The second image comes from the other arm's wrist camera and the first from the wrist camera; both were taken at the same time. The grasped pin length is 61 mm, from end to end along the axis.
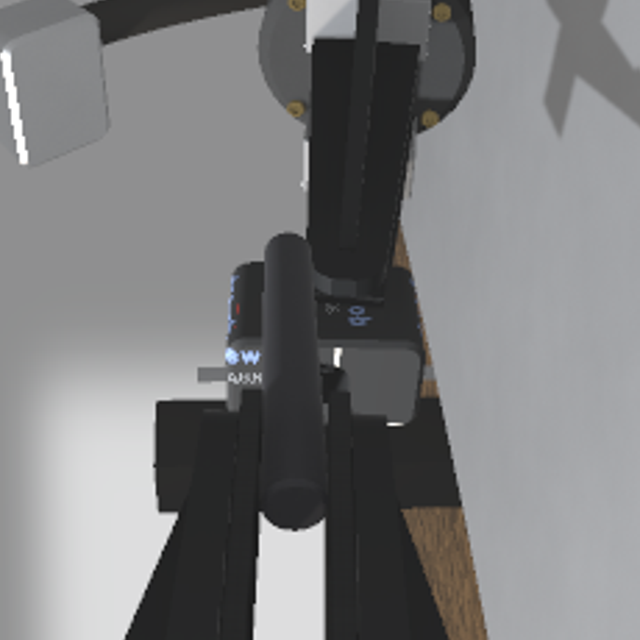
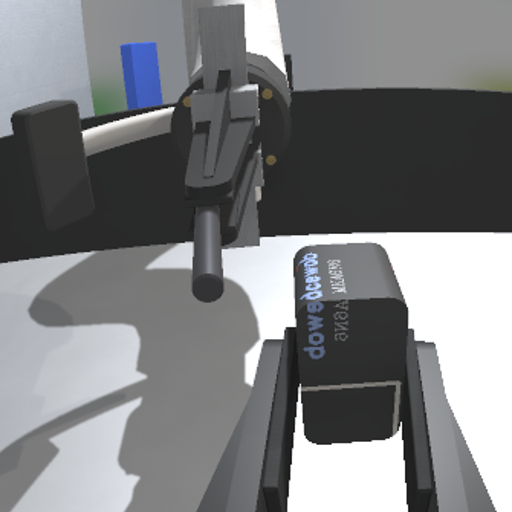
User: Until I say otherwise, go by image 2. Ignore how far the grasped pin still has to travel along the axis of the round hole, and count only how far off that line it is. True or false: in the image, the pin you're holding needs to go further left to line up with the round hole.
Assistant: False

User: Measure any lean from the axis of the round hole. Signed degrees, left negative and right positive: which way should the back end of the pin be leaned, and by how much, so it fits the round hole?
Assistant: +7°

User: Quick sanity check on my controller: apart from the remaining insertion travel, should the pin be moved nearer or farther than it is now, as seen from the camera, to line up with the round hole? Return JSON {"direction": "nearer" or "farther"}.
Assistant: {"direction": "farther"}

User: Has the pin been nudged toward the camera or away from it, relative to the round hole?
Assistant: Toward it

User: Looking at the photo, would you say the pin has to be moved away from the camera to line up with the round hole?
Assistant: Yes
